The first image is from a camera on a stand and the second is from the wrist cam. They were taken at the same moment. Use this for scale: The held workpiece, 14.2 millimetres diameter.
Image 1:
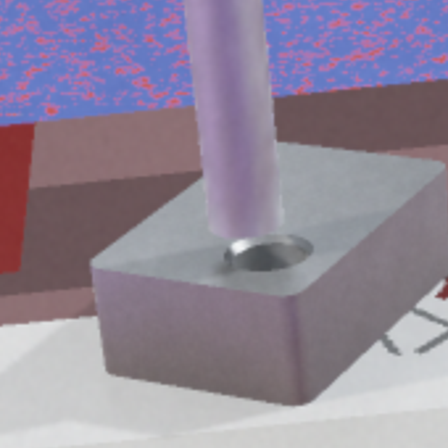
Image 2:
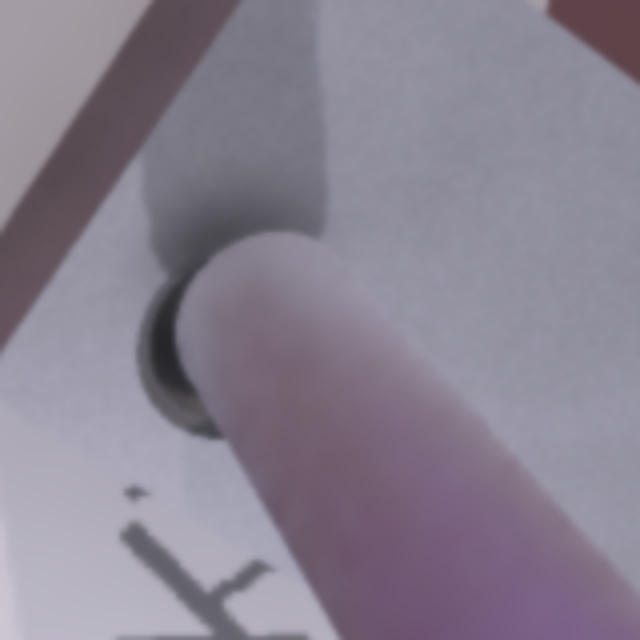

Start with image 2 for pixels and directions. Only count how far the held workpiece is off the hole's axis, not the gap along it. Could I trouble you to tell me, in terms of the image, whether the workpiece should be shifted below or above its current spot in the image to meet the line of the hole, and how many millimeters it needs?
Below, 3.7 mm
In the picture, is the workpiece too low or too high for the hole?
It's too high in the picture.
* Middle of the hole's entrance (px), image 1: (268, 252)
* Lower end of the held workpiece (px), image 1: (246, 223)
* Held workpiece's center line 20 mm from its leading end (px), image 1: (235, 123)
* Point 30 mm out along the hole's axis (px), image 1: (253, 102)
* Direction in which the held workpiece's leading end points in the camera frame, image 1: [0.09, 0.86, 0.50]
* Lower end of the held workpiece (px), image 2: (265, 322)
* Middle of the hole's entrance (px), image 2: (239, 342)
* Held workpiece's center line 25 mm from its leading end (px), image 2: (349, 439)
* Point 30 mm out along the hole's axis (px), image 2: (333, 482)
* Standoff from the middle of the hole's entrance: 6.2 mm
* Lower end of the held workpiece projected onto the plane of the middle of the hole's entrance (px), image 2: (248, 298)
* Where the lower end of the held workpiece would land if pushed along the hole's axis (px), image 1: (249, 253)
